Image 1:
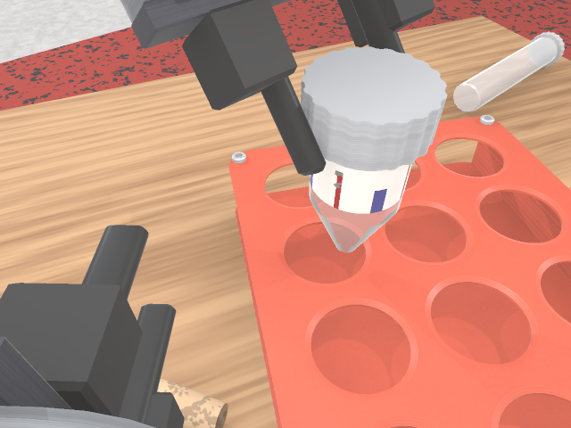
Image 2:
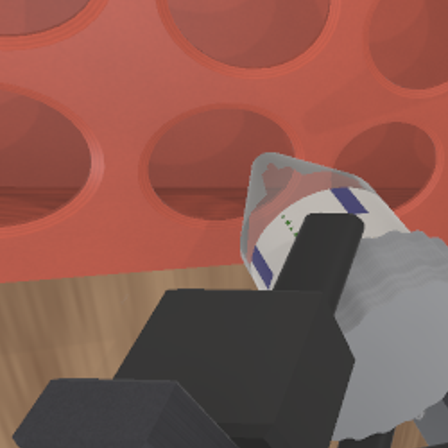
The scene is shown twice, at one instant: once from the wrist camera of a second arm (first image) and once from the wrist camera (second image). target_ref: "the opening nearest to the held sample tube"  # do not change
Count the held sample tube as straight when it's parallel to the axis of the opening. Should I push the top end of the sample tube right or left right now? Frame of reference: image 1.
Left

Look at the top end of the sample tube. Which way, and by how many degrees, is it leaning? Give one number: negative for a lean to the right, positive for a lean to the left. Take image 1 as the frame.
-2.5°

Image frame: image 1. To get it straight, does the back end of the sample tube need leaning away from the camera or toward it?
Away from the camera

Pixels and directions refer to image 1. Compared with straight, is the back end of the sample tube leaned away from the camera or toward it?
Toward the camera

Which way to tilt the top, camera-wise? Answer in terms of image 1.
Away from the camera.

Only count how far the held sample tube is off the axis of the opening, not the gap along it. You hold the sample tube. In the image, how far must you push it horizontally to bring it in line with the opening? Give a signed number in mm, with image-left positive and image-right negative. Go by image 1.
+7.5 mm

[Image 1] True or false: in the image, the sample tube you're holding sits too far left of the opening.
False

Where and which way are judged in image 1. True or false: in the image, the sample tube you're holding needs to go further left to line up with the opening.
True

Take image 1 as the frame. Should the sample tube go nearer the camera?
No

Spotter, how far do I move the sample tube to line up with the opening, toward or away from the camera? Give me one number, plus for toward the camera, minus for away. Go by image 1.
-3.7 mm
